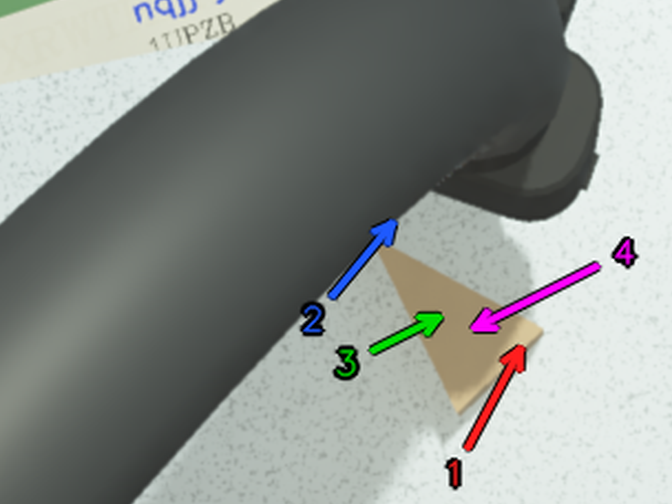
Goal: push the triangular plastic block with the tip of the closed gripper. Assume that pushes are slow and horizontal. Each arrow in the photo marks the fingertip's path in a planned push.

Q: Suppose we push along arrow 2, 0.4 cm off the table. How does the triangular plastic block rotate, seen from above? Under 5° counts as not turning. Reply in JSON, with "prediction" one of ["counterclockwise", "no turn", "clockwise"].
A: {"prediction": "clockwise"}
